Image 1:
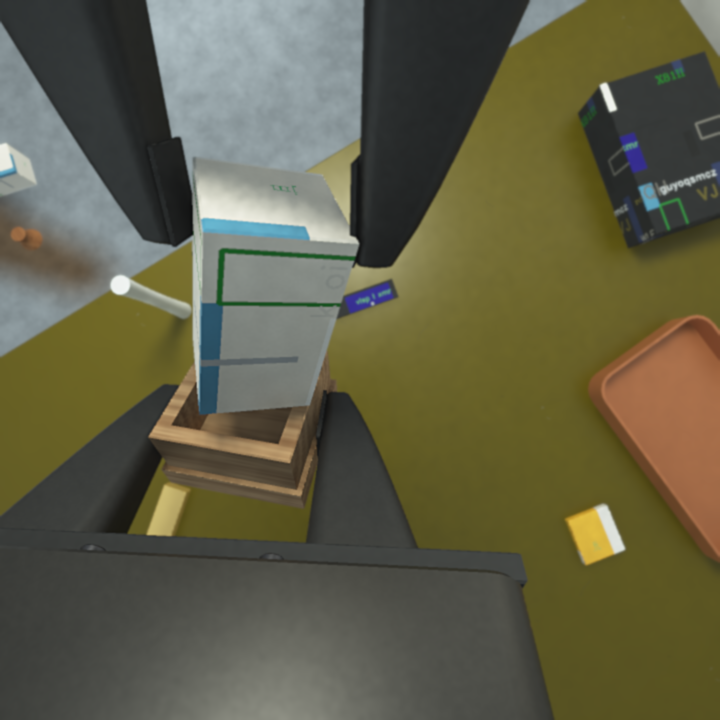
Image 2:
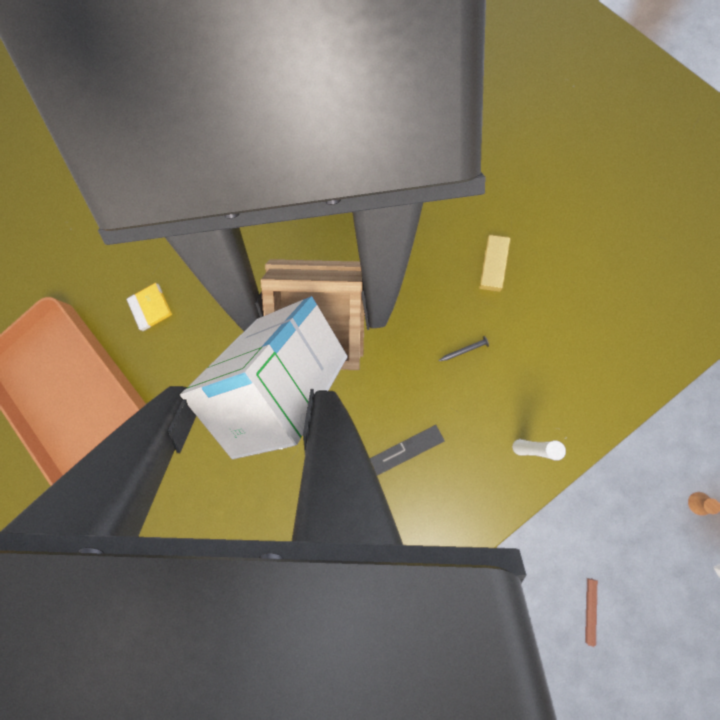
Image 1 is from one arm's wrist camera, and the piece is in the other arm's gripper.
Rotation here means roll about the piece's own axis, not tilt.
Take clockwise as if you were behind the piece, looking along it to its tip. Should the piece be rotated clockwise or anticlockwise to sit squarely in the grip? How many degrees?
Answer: 30 deg clockwise

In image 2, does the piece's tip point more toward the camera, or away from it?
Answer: away
